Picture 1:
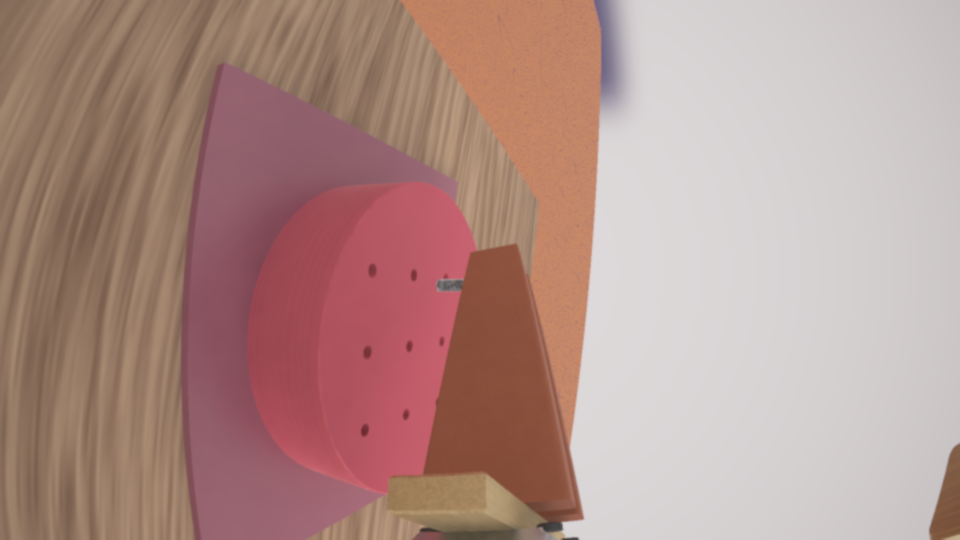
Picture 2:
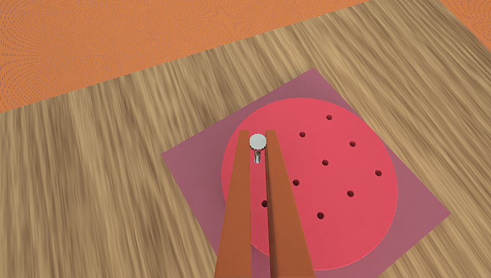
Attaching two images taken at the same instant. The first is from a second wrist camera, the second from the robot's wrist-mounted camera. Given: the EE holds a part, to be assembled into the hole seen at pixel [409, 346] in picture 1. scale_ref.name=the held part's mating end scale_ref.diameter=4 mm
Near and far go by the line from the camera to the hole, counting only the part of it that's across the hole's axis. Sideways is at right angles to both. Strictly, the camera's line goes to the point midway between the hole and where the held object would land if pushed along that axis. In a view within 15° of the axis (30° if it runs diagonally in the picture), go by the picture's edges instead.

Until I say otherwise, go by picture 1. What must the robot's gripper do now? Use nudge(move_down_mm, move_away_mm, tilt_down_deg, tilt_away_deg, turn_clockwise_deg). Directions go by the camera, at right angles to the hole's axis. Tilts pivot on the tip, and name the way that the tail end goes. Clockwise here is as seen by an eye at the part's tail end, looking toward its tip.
nudge(21.5, 19.6, 4, -1, 0)
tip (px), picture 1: (438, 285)
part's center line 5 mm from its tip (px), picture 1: (453, 285)
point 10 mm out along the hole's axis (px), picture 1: (433, 349)
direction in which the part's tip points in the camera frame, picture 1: [-0.93, 0.03, 0.36]
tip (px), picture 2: (257, 160)
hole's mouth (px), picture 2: (296, 182)
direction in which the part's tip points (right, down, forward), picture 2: [0.03, 0.45, 0.89]
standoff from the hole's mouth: 19.8 mm
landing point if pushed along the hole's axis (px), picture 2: (255, 169)
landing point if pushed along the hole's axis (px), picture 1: (386, 281)
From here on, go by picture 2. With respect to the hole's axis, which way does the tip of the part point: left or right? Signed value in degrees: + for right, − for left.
3
